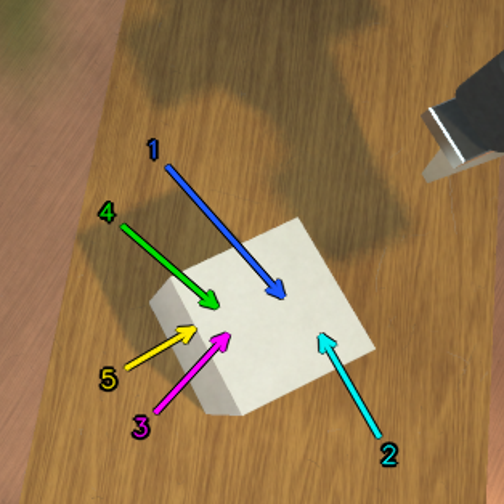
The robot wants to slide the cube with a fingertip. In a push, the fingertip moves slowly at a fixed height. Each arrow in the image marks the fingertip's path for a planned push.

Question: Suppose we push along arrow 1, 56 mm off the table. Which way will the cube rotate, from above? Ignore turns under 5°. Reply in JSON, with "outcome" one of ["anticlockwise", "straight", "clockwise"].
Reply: {"outcome": "clockwise"}
